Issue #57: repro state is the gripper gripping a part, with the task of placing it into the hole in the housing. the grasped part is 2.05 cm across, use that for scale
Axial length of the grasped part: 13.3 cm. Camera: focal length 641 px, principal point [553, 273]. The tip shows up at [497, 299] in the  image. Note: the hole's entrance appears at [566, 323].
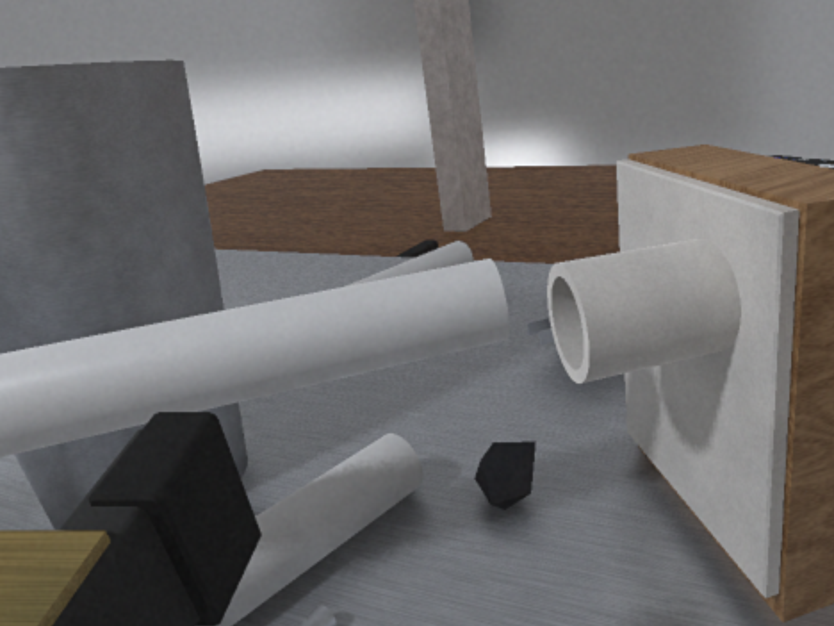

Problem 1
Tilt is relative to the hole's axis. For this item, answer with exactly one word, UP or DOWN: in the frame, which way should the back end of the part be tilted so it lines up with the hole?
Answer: UP
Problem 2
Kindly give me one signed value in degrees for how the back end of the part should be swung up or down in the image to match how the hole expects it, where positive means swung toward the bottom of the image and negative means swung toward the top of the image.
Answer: -2°
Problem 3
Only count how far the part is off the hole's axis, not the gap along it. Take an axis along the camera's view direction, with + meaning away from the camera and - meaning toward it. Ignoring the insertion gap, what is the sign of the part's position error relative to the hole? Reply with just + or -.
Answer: +
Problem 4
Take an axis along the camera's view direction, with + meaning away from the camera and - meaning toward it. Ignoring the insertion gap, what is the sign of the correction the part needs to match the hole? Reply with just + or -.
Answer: -
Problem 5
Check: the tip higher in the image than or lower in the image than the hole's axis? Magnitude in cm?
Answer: higher, 0.9 cm
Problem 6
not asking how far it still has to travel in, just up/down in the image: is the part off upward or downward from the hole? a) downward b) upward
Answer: b
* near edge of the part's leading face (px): [505, 296]
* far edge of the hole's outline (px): [554, 324]
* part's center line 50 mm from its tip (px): [284, 344]
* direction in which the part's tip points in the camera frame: [0.94, -0.19, 0.27]
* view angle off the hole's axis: 73°
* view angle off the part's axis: 80°
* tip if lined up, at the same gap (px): [519, 332]
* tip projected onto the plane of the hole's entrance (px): [540, 291]
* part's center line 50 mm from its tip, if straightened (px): [283, 338]
